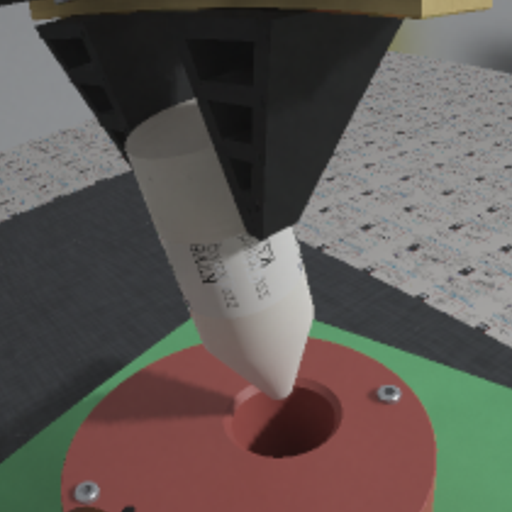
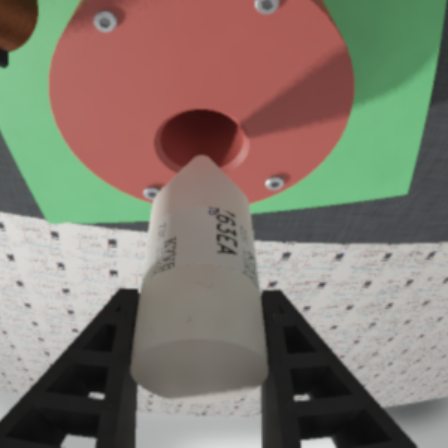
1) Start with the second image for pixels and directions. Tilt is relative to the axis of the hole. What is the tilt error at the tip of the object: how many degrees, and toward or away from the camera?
10° away from the camera
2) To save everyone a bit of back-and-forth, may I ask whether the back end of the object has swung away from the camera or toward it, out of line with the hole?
Toward
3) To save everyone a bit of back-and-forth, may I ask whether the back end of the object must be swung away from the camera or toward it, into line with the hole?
Away
